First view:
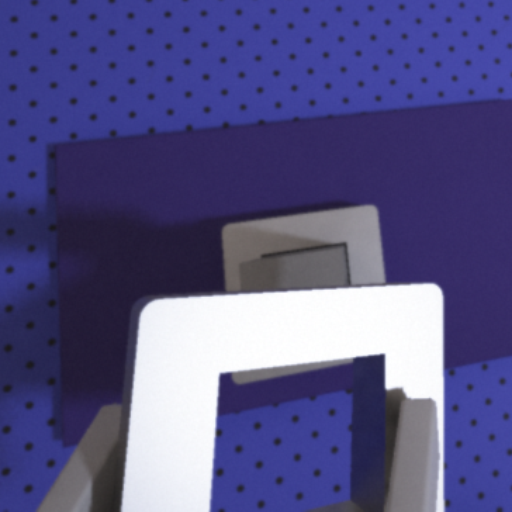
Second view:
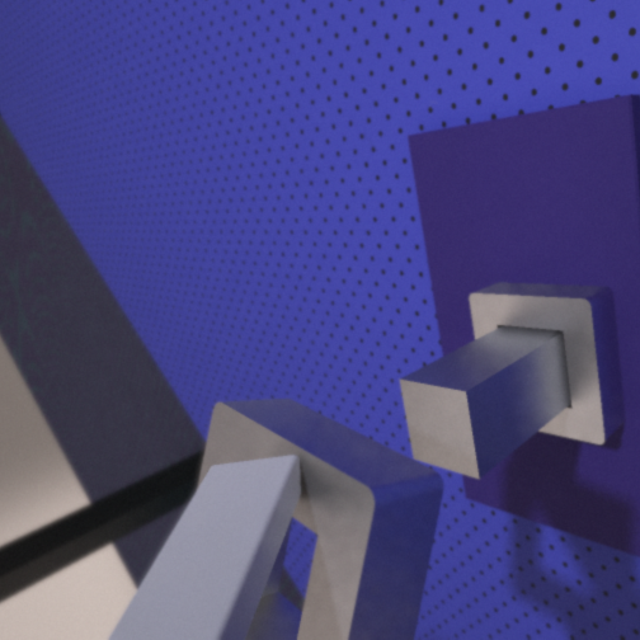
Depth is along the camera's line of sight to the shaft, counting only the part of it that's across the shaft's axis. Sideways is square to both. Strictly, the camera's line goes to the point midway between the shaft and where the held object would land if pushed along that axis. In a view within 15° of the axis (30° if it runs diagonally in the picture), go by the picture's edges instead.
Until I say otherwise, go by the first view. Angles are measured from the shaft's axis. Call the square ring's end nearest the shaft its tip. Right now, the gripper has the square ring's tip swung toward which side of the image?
Left
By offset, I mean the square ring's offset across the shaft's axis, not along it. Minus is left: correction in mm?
-2.1 mm
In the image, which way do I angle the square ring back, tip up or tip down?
Tip up
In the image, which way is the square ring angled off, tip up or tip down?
Tip down
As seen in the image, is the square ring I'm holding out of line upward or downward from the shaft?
downward
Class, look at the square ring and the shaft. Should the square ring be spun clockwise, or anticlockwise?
anticlockwise
